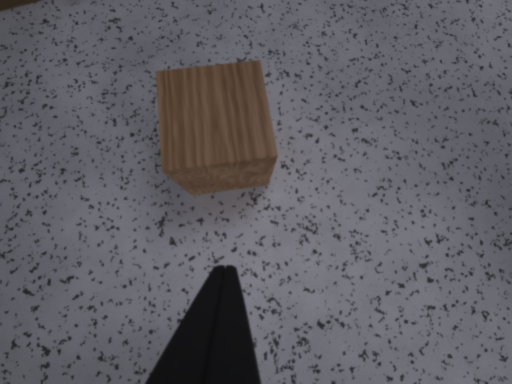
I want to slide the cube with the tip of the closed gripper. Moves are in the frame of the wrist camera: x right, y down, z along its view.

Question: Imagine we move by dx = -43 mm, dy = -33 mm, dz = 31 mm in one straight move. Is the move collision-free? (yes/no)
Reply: yes

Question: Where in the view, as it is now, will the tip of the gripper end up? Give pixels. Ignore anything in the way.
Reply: [154, 190]

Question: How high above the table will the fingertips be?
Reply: 16 mm

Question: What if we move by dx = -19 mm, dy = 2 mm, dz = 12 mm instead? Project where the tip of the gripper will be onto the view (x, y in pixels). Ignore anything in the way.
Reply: [188, 264]

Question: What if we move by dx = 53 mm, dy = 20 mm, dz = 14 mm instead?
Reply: [342, 301]

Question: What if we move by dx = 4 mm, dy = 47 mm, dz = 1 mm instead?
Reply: [235, 382]

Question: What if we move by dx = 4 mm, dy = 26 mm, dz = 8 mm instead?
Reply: [236, 321]

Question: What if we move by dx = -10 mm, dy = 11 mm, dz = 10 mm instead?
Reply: [207, 285]

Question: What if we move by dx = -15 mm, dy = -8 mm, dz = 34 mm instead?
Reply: [207, 235]
